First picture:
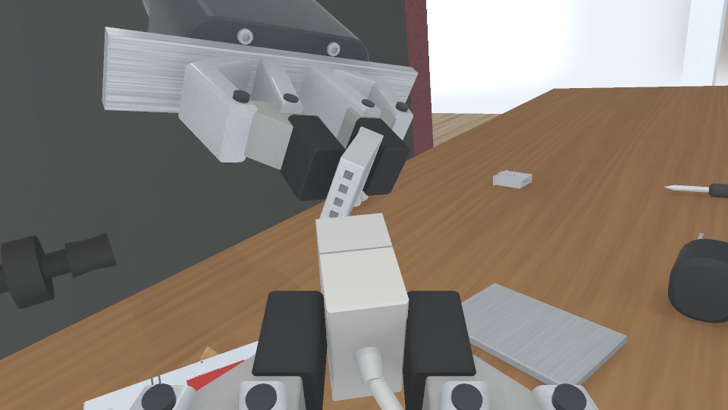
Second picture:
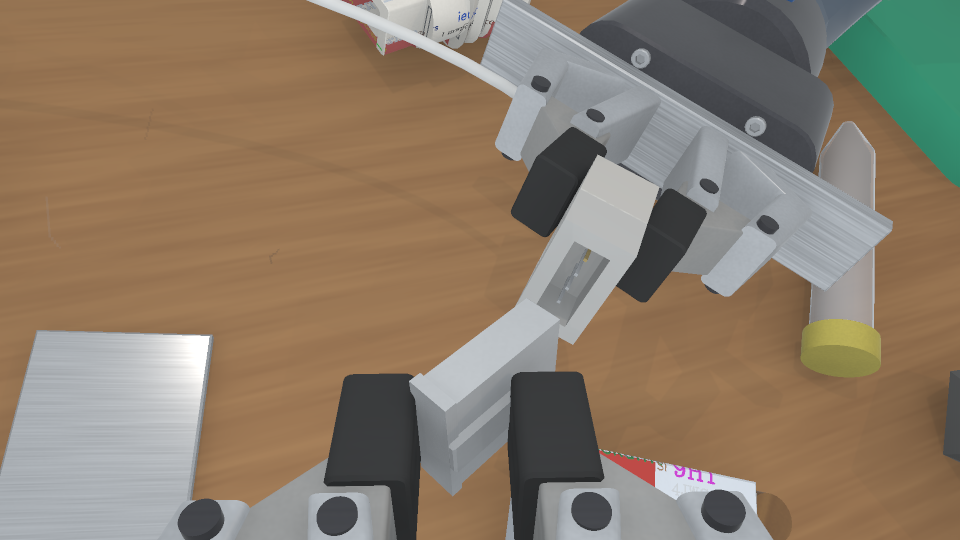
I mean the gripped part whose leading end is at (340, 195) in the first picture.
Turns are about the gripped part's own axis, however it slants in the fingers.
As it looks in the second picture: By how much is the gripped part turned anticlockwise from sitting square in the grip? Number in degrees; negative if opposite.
2
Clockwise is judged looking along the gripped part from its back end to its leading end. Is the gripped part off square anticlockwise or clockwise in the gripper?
Anticlockwise
